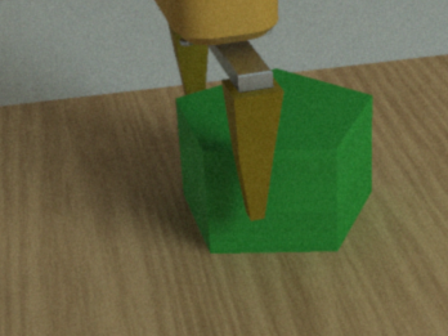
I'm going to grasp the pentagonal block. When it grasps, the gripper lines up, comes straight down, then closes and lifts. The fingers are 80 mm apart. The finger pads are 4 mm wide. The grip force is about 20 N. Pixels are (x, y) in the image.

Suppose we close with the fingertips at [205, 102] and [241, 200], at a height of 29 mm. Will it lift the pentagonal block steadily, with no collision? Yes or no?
Yes
